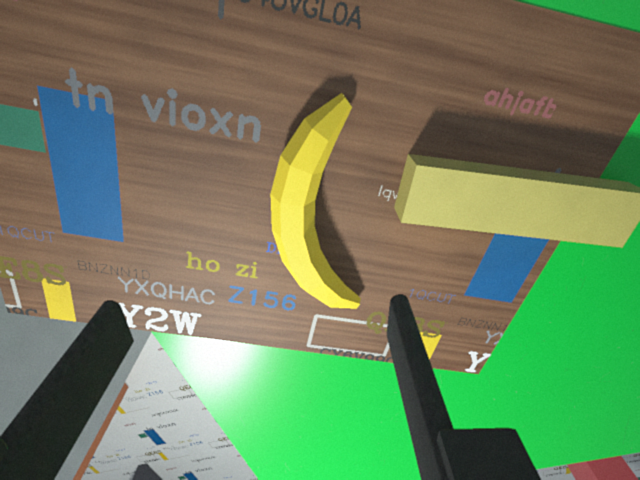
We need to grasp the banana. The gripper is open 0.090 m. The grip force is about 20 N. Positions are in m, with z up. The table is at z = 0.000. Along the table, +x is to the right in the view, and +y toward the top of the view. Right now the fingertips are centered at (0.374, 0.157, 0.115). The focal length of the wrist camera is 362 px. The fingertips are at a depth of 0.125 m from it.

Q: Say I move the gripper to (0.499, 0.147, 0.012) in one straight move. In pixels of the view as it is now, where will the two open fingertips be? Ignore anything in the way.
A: (412, 216) and (559, 214)

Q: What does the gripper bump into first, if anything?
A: The plastic bar
